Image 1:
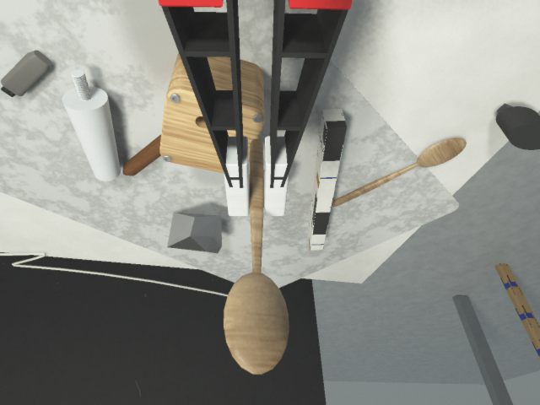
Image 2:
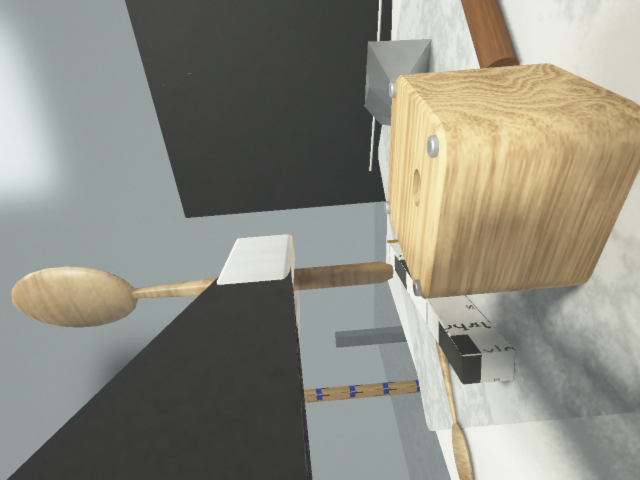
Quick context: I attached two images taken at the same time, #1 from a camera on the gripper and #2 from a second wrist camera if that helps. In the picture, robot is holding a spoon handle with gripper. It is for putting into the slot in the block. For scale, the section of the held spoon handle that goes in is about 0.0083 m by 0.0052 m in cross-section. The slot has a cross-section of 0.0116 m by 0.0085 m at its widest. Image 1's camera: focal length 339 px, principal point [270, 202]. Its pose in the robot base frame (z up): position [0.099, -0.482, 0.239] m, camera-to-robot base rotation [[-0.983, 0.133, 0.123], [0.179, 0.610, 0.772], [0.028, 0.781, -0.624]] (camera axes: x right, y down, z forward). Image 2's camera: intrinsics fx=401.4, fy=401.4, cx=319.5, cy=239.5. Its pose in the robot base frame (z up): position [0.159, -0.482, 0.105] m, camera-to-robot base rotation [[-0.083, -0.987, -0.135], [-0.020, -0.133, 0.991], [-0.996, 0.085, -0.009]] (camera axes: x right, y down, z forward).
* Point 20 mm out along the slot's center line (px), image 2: [350, 193]
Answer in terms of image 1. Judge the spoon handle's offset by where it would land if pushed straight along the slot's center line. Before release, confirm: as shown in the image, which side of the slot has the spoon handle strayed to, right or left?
Right
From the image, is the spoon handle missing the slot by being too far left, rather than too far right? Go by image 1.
No
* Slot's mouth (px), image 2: [416, 188]
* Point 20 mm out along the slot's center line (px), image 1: [201, 145]
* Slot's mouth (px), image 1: [204, 122]
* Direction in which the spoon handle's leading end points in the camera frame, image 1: [-0.03, -0.78, 0.62]
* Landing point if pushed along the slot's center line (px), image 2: [409, 269]
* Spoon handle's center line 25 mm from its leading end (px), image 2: [320, 277]
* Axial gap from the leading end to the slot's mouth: 6 mm
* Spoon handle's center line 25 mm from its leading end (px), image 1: [256, 170]
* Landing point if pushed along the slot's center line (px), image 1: [256, 134]
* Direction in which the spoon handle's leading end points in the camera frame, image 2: [1.00, -0.08, 0.01]
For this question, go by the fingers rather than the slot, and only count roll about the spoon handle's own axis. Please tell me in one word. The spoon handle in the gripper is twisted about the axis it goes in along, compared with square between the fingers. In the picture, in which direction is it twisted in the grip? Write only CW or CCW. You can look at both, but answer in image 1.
CW
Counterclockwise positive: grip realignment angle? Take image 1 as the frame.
+15°
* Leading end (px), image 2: [392, 271]
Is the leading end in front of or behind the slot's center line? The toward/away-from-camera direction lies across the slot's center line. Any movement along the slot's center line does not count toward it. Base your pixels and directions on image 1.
Behind
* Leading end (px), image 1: [256, 140]
